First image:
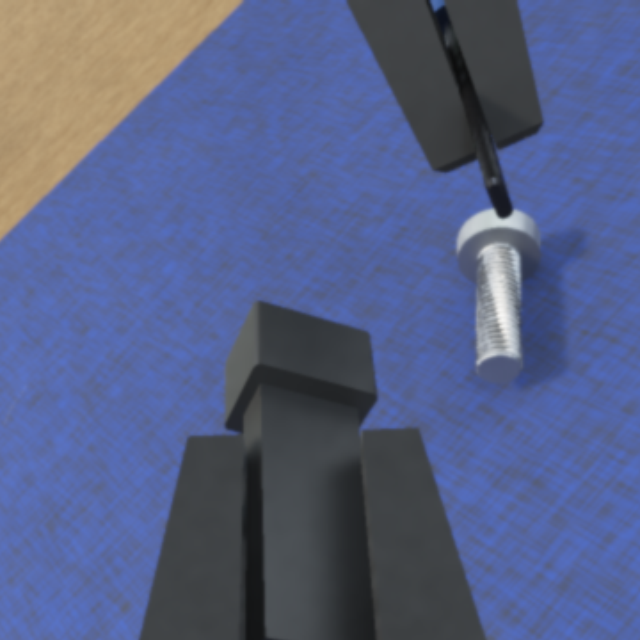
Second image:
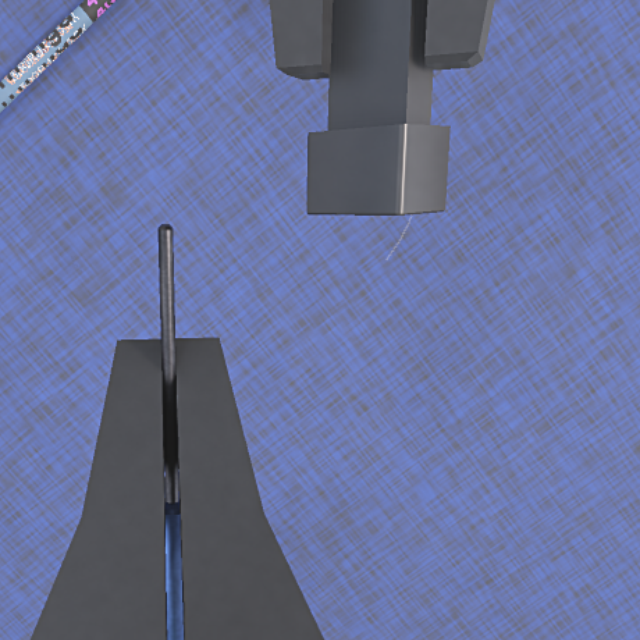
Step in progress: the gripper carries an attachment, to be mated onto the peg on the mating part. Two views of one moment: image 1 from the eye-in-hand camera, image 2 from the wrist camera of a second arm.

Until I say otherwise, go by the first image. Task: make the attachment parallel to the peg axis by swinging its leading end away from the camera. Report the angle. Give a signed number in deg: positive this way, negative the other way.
1
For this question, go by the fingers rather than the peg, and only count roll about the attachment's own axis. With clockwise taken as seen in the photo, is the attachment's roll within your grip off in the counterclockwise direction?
No
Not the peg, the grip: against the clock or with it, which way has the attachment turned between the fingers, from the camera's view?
with
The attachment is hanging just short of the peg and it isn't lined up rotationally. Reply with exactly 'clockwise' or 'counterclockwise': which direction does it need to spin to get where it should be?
clockwise
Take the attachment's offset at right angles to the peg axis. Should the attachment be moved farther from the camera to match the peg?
No
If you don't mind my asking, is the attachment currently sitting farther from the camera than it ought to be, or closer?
farther
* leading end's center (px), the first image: [296, 348]
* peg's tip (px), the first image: [500, 201]
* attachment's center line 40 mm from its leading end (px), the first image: [309, 587]
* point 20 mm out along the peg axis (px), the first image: [529, 306]
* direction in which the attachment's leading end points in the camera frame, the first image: [-0.03, -0.77, 0.64]
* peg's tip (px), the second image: [165, 224]
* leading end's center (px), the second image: [374, 213]
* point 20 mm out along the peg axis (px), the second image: [161, 77]
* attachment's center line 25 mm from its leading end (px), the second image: [381, 40]
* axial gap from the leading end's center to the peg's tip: 0.2 mm
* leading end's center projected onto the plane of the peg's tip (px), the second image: [374, 214]
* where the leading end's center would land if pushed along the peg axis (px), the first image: [296, 346]
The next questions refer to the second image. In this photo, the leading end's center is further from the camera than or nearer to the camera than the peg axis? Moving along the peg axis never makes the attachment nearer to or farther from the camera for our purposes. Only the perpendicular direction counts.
further
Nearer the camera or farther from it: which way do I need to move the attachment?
Nearer the camera.
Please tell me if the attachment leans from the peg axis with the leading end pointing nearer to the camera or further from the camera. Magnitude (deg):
nearer, 1°
